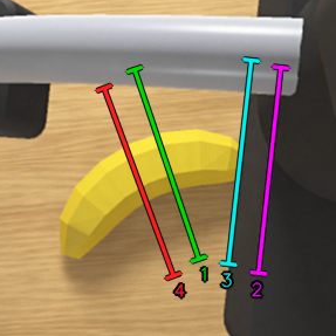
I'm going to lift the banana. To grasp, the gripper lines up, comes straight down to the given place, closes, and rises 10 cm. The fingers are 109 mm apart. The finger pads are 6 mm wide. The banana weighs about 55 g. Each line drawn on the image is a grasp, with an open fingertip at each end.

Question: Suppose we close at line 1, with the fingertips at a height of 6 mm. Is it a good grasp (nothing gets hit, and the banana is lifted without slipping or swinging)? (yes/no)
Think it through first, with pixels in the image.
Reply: Open fingertips: (134, 69) and (198, 258)
Way in: clear.
The fingers overlap it by 21 mm from their tips.
Width at the pads: 31 mm
Once gripped, the pads press on it about 5° from head-on.
Weight: about 55 g
Center of mass: (146, 179), 16 mm horizontally from the middle of where it's gripped
The pads can hold that.
Answer: yes
